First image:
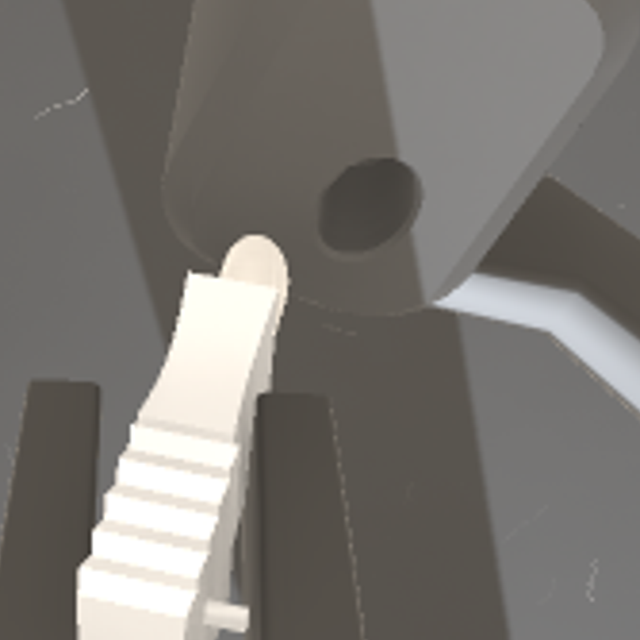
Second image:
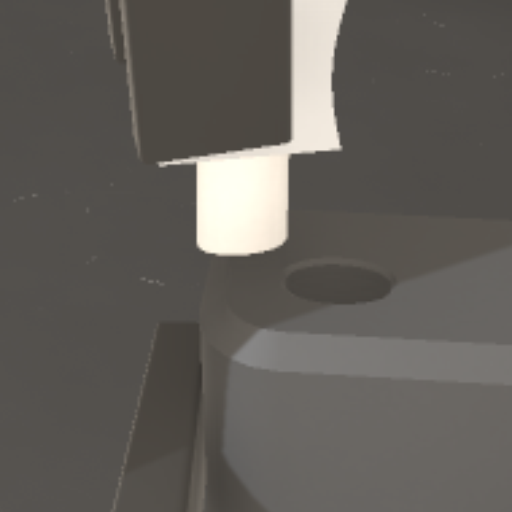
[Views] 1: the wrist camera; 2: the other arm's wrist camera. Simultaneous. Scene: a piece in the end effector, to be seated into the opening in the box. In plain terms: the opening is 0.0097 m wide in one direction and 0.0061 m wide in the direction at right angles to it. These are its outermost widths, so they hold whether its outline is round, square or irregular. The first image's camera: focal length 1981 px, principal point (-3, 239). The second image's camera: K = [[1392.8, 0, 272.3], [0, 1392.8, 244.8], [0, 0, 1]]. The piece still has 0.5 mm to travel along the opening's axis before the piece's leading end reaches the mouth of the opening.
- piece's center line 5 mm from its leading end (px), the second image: (242, 193)
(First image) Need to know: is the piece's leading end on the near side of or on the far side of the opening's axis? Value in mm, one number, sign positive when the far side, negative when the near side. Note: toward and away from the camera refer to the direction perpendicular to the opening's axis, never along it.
7.1
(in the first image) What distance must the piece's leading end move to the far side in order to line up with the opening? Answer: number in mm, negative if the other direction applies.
-7.1
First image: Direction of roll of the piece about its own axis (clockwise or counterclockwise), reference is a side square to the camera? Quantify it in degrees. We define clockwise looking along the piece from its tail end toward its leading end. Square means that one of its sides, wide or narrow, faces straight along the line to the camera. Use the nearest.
counterclockwise, 9.9°
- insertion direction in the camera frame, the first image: [0.18, -0.68, 0.71]
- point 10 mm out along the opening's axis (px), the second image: (340, 186)
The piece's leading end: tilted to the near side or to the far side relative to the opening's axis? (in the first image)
far side
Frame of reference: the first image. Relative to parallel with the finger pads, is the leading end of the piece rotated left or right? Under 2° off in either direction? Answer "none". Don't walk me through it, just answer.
right
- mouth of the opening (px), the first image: (365, 210)
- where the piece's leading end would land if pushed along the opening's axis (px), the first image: (256, 272)
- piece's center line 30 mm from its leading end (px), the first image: (158, 586)
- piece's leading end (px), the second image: (242, 242)
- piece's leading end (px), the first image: (256, 277)
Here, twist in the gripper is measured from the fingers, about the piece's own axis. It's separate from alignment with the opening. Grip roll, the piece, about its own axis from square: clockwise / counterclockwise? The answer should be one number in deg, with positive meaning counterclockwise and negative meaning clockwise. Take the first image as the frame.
1.8
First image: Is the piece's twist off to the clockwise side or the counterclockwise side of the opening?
counterclockwise
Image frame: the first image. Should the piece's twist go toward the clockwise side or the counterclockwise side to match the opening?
clockwise
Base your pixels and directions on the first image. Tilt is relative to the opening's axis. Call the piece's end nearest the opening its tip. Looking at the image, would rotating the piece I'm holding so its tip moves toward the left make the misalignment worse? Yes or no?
No
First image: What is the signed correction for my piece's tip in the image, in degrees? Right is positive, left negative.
-7.0°
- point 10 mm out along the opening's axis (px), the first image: (359, 311)
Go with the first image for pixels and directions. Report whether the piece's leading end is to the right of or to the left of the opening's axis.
left
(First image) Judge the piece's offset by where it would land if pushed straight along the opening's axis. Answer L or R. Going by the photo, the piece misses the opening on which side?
L
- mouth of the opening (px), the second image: (338, 280)
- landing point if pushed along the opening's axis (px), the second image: (242, 247)
